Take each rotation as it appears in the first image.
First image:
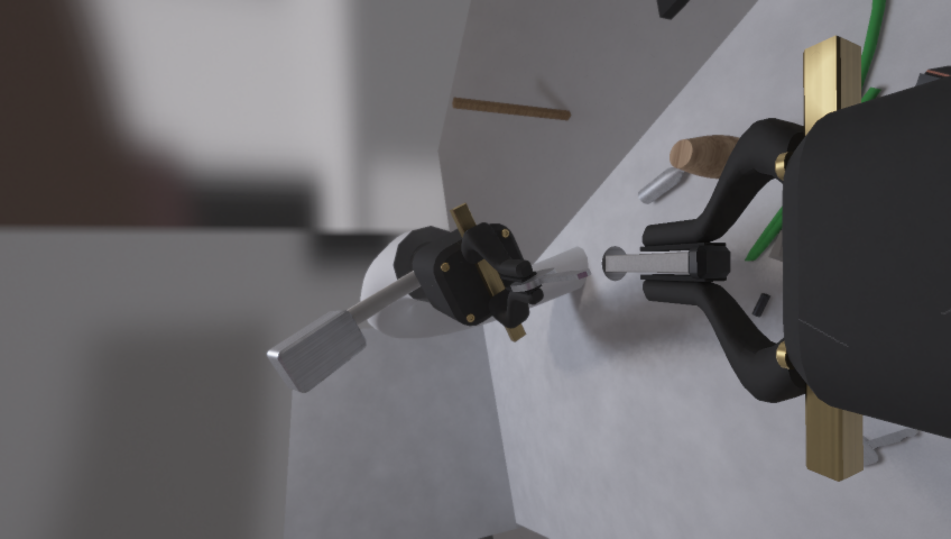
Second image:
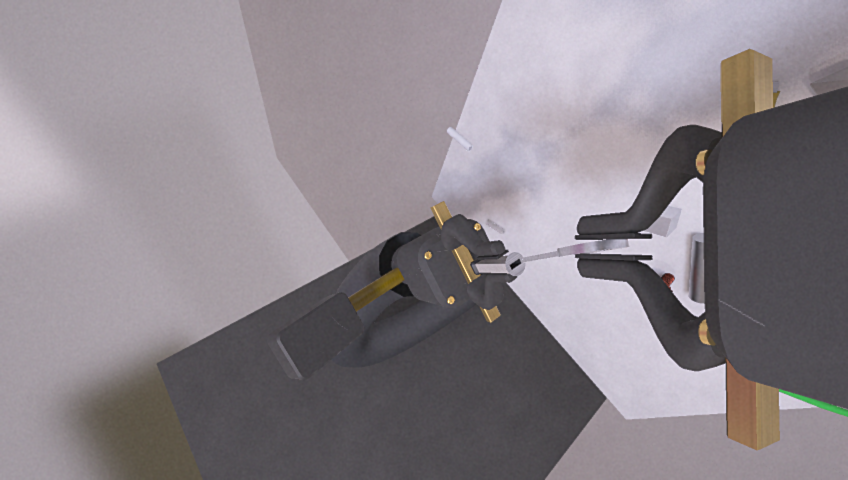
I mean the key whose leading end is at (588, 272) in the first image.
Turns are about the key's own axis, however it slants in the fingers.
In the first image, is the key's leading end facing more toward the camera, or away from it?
Toward

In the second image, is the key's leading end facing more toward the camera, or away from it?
Away
